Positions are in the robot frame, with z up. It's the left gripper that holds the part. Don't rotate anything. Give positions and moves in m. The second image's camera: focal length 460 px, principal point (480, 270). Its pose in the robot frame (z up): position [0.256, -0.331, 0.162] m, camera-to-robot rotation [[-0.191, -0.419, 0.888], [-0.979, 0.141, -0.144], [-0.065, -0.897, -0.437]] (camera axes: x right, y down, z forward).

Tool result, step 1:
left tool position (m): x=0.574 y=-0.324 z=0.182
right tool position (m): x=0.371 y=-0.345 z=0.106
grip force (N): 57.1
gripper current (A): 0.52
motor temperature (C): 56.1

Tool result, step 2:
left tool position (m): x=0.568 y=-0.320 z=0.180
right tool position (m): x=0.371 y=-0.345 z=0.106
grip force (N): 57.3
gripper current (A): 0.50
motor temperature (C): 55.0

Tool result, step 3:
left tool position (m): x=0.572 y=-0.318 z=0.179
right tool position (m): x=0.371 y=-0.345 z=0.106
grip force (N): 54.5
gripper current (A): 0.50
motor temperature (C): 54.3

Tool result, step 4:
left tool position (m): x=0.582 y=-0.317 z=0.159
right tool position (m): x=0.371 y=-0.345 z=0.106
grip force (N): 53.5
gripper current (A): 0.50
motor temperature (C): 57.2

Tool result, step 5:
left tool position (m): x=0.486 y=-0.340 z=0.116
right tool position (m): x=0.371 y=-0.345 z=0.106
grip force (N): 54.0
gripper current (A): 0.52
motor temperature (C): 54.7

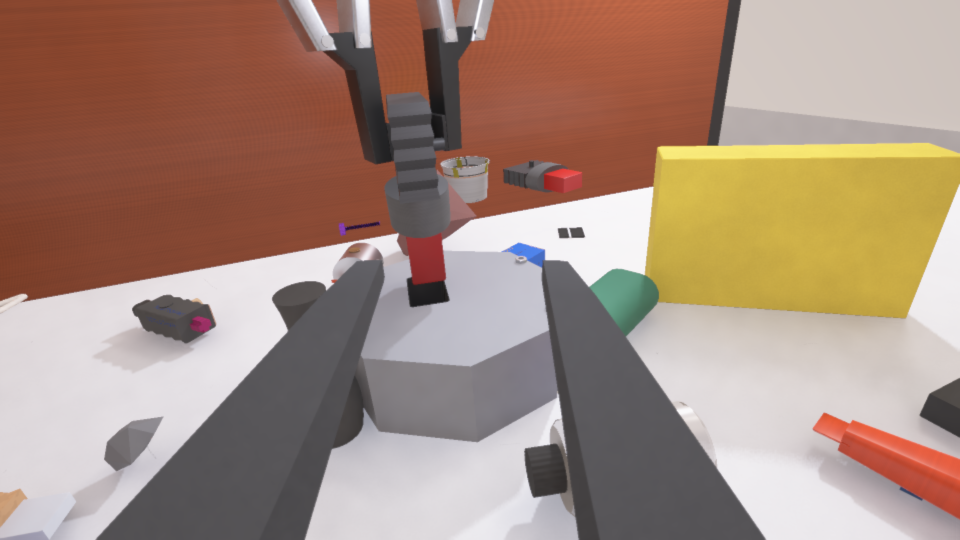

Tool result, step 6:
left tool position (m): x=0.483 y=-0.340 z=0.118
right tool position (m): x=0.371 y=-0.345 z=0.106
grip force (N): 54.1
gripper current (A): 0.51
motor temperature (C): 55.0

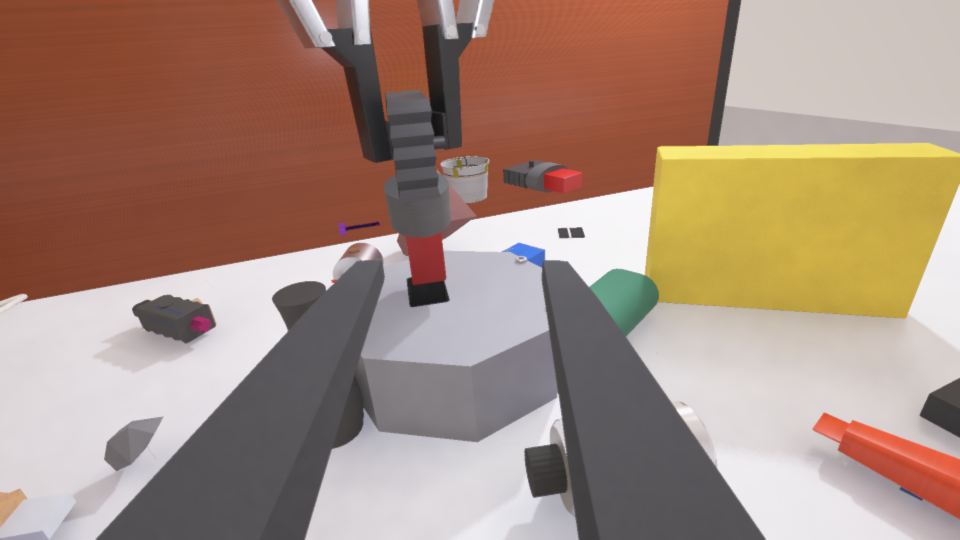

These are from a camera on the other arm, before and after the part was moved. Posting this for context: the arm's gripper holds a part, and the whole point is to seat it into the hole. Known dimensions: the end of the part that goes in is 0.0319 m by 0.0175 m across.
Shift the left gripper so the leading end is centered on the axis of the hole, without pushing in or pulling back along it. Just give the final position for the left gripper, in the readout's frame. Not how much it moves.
x=0.484 y=-0.339 z=0.118
